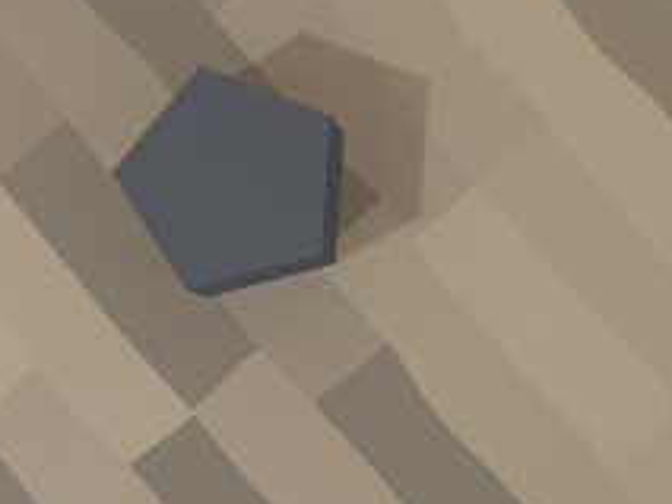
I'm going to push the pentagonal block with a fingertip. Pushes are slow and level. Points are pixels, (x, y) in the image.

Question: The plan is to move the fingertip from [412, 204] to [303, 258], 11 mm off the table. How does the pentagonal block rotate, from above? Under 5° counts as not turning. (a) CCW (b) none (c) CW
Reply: c
